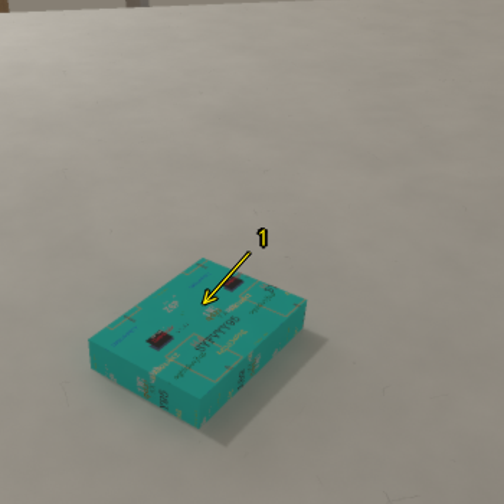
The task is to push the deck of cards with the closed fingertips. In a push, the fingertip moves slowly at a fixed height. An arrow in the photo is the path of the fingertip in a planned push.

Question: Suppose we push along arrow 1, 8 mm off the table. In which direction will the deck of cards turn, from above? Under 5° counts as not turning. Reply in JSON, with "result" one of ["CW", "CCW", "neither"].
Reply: {"result": "CCW"}
